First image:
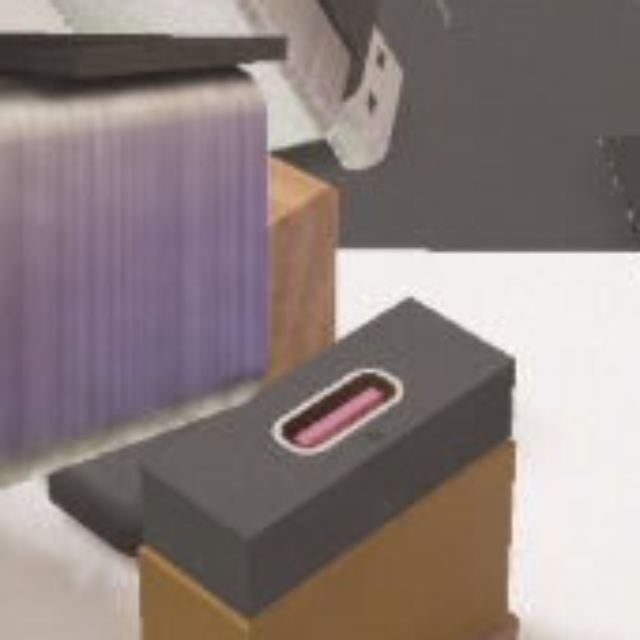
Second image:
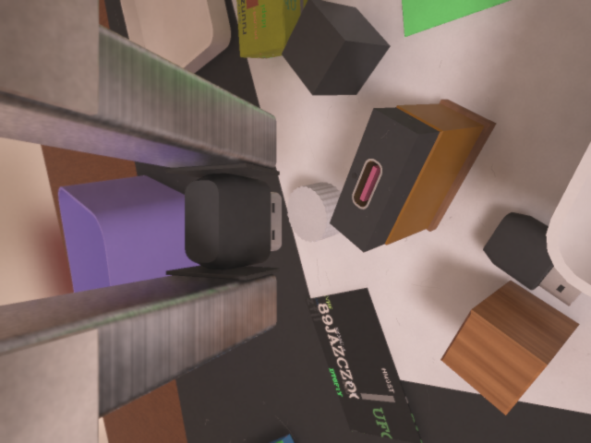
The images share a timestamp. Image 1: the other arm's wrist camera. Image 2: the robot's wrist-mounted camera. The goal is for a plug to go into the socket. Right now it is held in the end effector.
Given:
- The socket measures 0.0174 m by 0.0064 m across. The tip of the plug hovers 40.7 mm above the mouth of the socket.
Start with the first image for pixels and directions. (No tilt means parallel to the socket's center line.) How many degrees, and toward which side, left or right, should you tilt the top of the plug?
26 degrees, right

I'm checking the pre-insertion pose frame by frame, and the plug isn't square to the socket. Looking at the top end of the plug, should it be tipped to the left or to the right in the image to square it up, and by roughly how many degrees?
To the right, about 26°

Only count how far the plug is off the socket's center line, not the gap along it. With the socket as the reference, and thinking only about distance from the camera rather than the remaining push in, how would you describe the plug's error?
Further from the camera than the target

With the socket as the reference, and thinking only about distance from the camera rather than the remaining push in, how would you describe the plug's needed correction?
Closer to the camera

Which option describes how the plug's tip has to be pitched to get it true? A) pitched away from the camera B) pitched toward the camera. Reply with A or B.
B

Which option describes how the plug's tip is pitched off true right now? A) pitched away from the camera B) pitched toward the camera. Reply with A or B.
A

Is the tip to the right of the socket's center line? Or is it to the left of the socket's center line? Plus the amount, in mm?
4 mm right

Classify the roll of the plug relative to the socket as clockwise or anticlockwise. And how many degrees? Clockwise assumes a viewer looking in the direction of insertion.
33° anticlockwise
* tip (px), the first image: [373, 118]
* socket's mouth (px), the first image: [339, 410]
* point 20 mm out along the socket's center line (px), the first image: [340, 280]
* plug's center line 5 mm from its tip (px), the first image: [355, 89]
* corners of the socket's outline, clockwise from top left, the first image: [270, 430], [369, 367], [405, 390], [307, 455]
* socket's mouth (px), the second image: [366, 184]
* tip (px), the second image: [272, 221]
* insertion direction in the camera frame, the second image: [0.74, -0.21, 0.64]
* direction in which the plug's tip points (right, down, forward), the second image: [0.41, 0.00, 0.91]
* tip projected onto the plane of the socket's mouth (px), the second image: [361, 197]
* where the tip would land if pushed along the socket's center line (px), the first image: [368, 389]
